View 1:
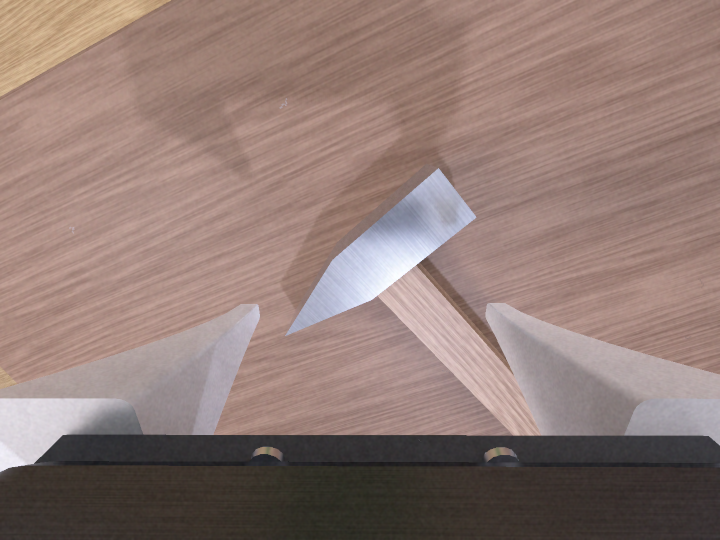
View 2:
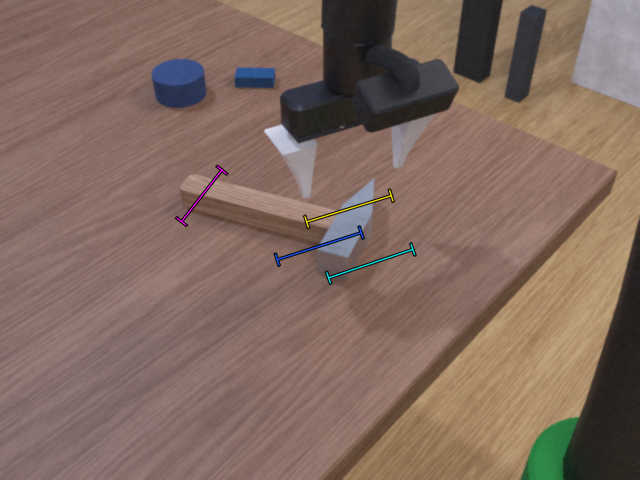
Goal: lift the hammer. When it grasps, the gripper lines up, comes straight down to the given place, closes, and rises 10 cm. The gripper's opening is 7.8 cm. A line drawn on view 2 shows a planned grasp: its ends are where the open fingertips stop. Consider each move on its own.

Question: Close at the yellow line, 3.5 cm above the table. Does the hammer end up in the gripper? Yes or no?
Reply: No

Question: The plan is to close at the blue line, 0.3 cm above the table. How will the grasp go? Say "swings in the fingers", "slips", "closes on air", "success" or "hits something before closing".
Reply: hits something before closing
